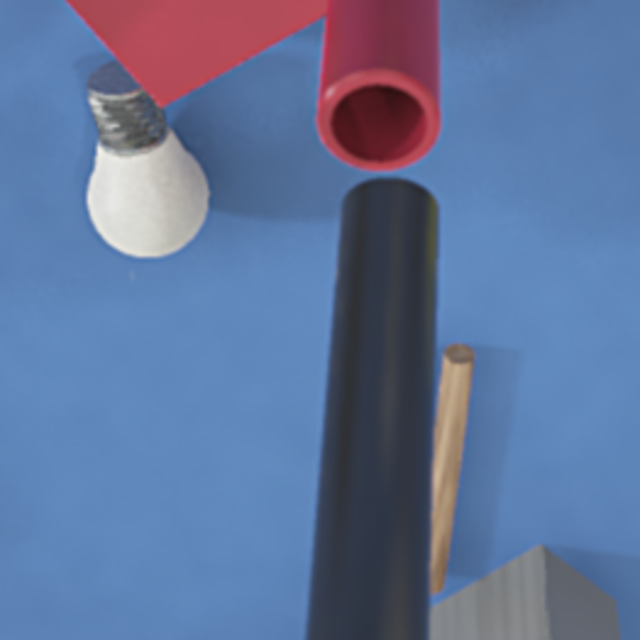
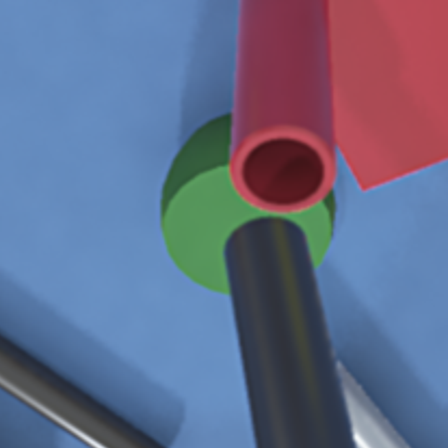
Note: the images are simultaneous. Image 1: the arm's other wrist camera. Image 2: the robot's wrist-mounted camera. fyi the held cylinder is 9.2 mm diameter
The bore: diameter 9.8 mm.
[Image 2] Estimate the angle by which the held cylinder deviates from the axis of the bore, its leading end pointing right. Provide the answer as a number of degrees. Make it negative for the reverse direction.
-8

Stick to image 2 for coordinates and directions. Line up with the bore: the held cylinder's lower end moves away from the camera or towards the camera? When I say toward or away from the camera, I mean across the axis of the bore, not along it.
away

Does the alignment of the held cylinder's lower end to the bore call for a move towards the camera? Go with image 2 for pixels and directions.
no

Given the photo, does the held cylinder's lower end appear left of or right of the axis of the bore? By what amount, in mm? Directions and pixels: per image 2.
left, 1.8 mm

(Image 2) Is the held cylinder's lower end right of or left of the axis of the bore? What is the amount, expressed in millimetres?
left, 1.8 mm

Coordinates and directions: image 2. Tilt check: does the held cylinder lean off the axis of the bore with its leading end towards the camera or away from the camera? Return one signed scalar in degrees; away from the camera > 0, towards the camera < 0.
-2

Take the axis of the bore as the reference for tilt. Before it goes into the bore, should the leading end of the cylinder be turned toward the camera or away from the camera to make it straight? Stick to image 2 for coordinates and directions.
away
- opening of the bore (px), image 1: (378, 124)
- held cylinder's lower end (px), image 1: (390, 211)
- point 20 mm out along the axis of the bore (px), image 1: (374, 251)
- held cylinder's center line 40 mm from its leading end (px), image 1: (369, 603)
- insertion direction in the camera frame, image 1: [0.03, -0.59, 0.81]
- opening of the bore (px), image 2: (283, 172)
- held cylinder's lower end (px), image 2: (265, 249)
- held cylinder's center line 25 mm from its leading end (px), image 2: (301, 421)
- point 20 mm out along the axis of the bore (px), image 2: (282, 280)
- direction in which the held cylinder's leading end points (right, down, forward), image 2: [-0.21, -0.57, 0.79]
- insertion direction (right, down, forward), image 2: [-0.06, -0.54, 0.84]
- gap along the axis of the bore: 16.7 mm
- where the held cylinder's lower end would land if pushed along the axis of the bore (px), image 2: (267, 160)
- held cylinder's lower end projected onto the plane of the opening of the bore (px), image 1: (393, 107)
